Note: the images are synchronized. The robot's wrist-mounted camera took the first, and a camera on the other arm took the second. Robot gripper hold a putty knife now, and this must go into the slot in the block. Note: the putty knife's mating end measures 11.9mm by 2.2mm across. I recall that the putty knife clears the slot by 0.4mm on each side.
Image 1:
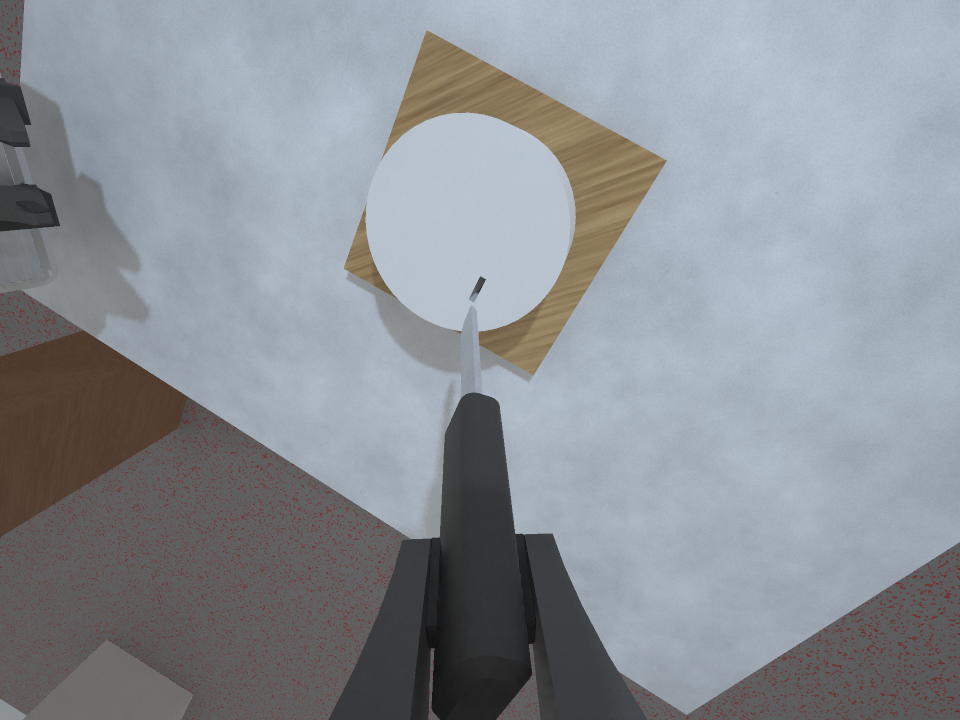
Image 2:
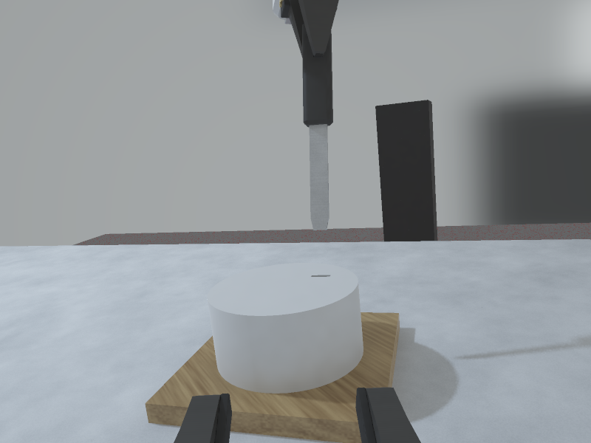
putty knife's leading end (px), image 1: (468, 314)
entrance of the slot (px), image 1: (477, 289)
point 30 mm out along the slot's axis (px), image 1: (459, 306)
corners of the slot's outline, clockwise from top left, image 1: (480, 276), (486, 279), (474, 302), (468, 299)
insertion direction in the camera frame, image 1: [0.23, -0.37, 0.90]
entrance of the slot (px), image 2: (320, 275)
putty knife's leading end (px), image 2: (320, 230)
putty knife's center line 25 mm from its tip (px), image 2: (319, 192)
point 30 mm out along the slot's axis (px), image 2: (316, 231)
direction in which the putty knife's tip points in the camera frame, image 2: [0.01, 1.00, -0.09]
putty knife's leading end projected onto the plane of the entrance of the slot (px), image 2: (324, 273)
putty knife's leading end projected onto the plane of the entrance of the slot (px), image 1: (484, 296)
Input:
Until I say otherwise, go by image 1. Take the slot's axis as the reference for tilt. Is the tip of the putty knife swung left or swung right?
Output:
It's swung left.
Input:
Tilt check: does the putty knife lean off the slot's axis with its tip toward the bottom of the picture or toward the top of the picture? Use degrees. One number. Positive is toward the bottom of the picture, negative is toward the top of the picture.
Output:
-8
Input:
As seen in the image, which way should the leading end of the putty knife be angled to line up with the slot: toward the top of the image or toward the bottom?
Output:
bottom
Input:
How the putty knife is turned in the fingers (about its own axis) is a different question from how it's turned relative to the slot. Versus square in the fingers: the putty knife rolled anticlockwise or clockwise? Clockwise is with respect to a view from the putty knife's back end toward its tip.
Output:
clockwise
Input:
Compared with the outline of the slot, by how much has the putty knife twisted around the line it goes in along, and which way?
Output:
Anticlockwise, 4°.
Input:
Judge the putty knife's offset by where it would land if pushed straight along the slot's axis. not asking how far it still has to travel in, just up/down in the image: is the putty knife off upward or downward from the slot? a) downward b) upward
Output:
a
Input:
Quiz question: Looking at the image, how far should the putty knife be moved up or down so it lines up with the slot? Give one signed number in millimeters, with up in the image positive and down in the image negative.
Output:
+3.2 mm
